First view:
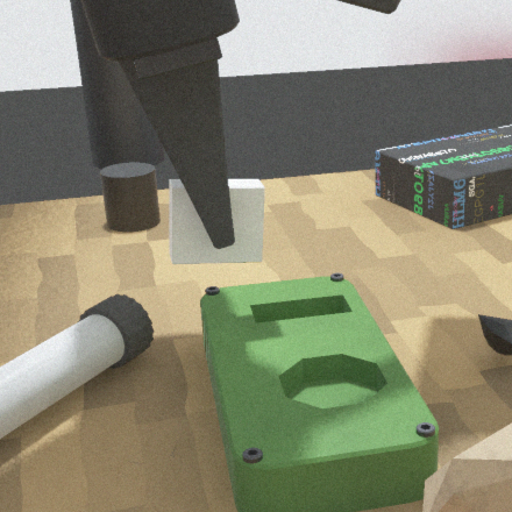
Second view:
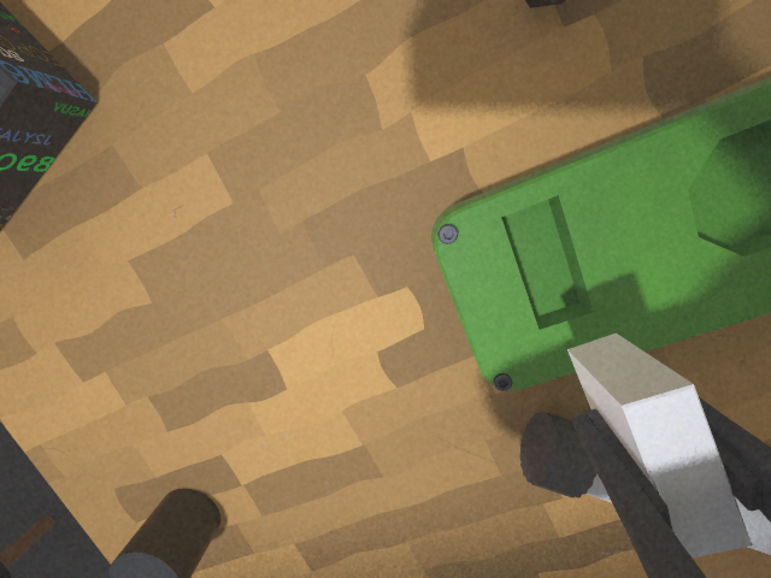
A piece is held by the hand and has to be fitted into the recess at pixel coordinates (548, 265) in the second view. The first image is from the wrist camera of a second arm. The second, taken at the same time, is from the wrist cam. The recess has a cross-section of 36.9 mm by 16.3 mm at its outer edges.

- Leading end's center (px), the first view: x=215, y=258
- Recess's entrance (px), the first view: x=300, y=308
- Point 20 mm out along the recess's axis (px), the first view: x=298, y=259
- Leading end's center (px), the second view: x=613, y=398
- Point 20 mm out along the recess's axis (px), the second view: x=578, y=283
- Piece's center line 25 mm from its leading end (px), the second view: x=676, y=465
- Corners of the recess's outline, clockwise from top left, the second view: x=501, y=217, x=558, y=195, x=593, y=312, x=539, y=330
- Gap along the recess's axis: 23.4 mm
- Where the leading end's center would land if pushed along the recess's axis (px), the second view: x=573, y=356
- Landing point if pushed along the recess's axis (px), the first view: x=220, y=316

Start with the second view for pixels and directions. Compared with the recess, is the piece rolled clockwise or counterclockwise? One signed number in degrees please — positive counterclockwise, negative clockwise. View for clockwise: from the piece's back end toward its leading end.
2

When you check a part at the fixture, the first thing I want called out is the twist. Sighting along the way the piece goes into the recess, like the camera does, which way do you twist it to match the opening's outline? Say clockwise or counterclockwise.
clockwise

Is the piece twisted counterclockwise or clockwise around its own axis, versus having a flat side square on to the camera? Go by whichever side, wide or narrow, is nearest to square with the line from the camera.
Clockwise

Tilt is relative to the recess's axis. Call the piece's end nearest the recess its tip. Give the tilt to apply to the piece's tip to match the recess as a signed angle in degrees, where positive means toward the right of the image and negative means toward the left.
-4°

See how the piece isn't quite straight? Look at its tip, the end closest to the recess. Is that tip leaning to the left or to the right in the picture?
Right

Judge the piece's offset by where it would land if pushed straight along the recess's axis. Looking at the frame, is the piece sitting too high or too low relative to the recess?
Too low

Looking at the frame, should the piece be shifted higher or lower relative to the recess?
Higher

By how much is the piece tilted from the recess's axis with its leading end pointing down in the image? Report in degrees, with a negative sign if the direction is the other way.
4

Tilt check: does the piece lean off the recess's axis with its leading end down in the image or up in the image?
Down

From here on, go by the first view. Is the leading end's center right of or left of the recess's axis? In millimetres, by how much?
Left, 30.4 mm

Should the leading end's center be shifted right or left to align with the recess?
Right
